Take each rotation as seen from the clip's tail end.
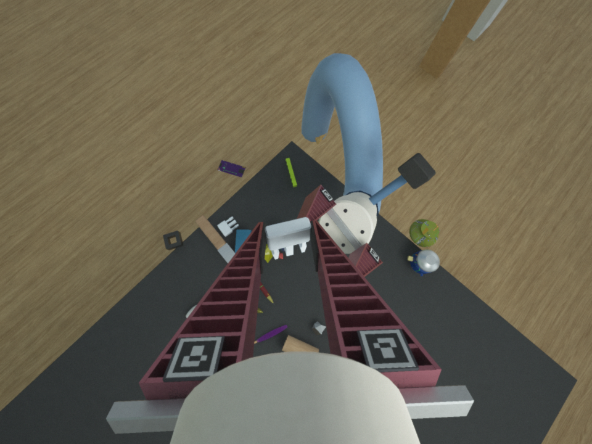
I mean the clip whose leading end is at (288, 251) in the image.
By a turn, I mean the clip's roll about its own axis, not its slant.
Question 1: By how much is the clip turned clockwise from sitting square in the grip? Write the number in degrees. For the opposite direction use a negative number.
-13.6
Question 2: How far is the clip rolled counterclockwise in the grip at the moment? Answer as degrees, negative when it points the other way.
13.6
